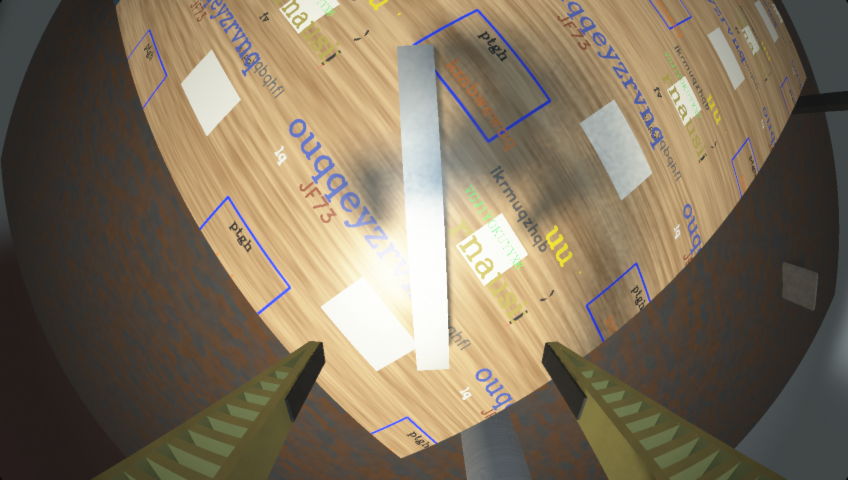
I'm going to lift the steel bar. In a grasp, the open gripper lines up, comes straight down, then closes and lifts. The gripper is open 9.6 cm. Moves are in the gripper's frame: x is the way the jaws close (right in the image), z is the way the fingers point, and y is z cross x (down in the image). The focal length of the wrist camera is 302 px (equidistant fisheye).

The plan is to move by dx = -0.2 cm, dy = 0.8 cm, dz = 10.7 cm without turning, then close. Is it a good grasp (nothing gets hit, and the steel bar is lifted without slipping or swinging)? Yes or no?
No
